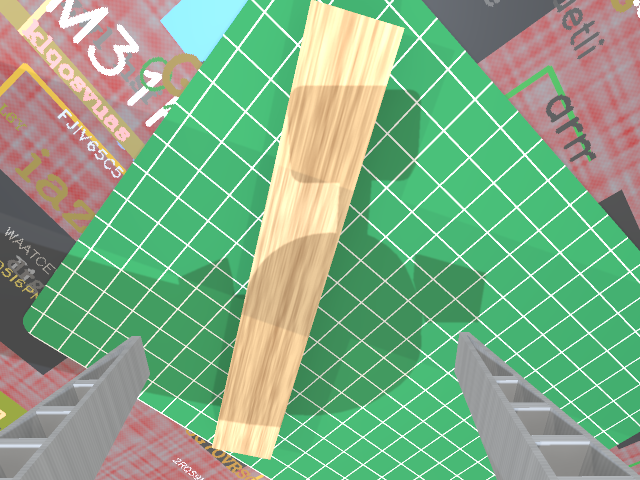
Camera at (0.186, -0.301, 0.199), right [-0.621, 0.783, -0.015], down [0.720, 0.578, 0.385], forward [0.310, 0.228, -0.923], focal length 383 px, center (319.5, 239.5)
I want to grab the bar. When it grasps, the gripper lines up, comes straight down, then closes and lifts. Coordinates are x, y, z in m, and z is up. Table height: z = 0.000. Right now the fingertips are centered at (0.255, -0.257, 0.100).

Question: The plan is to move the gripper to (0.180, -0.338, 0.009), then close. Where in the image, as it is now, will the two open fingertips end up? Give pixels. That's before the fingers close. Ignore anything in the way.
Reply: (153, 12) and (384, 5)

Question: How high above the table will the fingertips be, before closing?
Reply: 0.009 m

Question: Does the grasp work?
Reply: No.

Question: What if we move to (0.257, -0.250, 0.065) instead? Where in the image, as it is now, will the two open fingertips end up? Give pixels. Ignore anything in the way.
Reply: (195, 310) and (438, 307)

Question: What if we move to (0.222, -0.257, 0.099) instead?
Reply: (200, 283) and (537, 278)
